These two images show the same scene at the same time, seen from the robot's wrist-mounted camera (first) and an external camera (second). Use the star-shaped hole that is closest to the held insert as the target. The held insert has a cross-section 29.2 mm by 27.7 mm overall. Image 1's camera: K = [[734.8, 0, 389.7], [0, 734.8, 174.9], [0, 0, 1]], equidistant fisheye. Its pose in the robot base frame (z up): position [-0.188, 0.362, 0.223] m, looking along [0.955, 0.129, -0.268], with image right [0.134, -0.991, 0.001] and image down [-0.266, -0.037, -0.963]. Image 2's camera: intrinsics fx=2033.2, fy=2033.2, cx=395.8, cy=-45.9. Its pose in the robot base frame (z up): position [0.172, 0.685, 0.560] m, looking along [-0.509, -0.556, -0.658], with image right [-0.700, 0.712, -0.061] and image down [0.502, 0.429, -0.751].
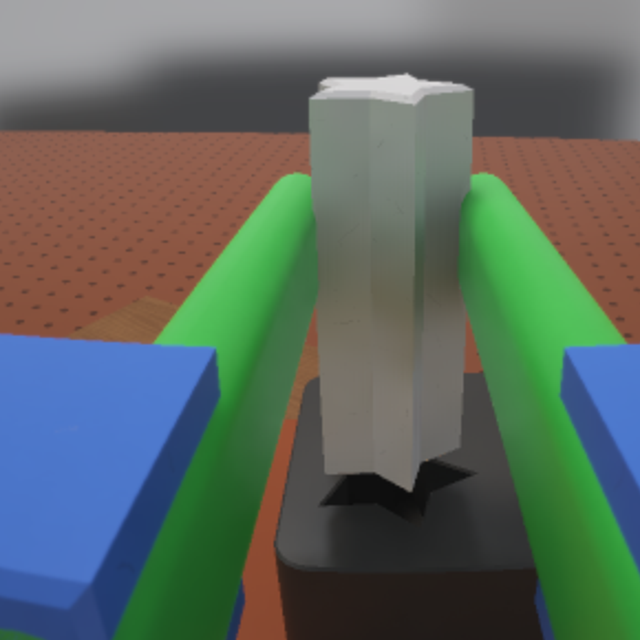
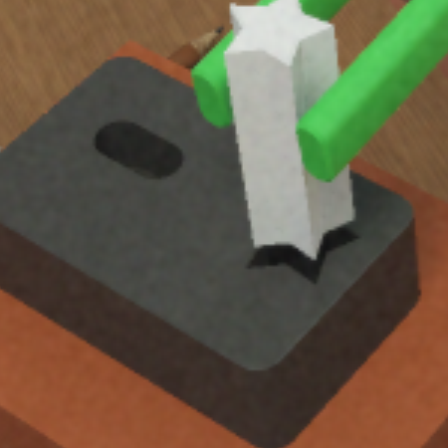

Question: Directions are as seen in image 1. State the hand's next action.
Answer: Move the held insert 1.0 mm to the right. Then guide it straight in.
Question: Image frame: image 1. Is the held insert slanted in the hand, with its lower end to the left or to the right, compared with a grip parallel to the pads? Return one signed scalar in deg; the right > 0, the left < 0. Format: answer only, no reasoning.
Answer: 0
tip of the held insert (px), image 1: (387, 452)
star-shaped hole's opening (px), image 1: (392, 474)
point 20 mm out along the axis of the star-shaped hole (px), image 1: (392, 398)
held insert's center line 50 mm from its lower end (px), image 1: (386, 231)
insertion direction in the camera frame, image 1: [0.00, 0.96, 0.27]
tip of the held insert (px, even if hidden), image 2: (300, 223)
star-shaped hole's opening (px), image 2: (298, 237)
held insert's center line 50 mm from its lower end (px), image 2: (284, 98)
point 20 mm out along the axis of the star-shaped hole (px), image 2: (292, 189)
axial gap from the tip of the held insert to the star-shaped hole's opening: 6.3 mm
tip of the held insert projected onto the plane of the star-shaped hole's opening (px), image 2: (302, 237)
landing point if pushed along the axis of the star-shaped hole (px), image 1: (387, 475)
